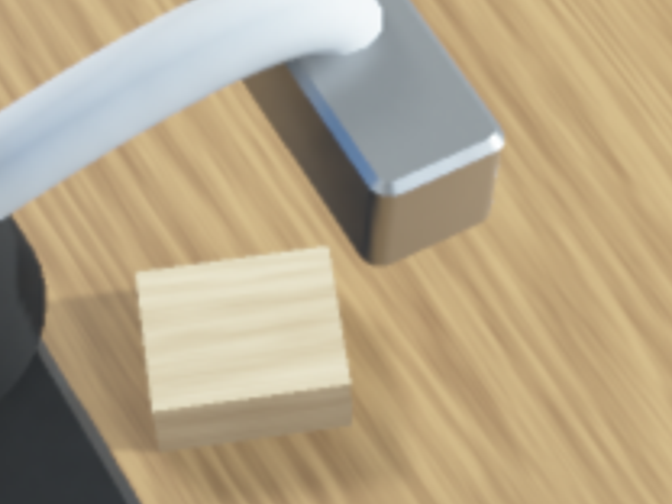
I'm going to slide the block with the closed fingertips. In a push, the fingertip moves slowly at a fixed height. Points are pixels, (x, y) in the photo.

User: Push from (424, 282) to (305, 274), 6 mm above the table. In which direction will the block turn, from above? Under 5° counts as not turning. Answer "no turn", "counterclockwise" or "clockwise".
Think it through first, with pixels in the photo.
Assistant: In the photo, it goes mostly left.
The center of mass is at (244, 348). Projected to the push's height, it's at (245, 356).
The push's line passes above the center of mass.
Pushing left, above the center of mass, turns it counterclockwise.
Answer: counterclockwise
